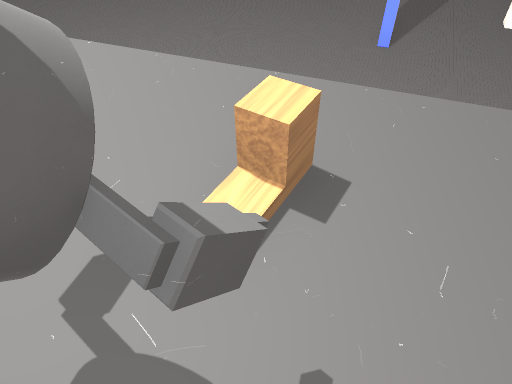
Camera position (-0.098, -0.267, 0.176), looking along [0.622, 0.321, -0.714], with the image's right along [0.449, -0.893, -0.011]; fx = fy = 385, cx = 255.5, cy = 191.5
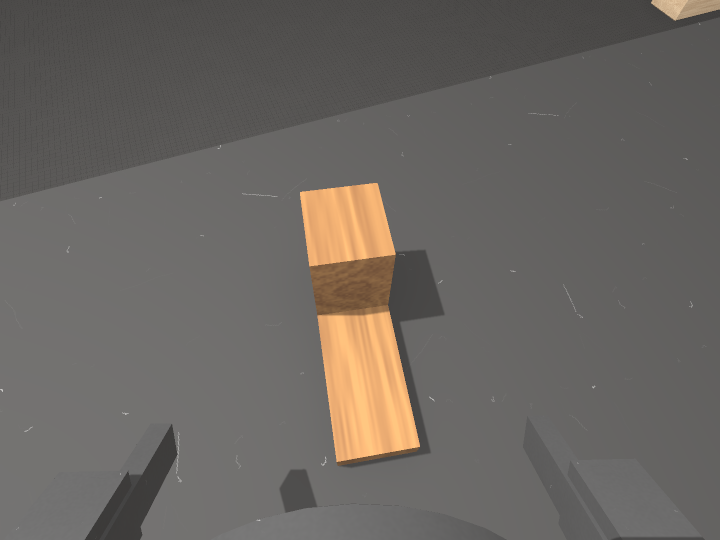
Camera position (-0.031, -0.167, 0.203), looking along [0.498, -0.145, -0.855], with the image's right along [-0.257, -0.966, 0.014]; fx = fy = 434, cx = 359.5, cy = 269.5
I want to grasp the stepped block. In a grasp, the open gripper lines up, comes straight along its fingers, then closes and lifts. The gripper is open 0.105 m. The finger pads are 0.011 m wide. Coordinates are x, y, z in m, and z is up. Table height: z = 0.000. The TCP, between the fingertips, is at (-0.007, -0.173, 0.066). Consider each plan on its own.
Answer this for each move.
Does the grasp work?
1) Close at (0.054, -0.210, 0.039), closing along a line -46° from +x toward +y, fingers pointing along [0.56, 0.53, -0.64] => No.
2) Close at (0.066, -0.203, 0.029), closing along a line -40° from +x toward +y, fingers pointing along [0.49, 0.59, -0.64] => No.
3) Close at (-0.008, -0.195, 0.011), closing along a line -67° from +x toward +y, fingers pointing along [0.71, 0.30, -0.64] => No.
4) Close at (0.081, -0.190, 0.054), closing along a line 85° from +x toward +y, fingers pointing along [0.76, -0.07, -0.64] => Yes.
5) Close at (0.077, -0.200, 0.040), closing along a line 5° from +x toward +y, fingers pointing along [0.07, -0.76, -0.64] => Yes.
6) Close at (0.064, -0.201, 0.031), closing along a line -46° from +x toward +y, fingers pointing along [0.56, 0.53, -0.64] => No.
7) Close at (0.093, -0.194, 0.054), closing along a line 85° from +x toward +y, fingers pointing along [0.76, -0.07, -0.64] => Yes.
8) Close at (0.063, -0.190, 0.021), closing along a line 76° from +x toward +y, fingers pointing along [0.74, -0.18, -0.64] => Yes.
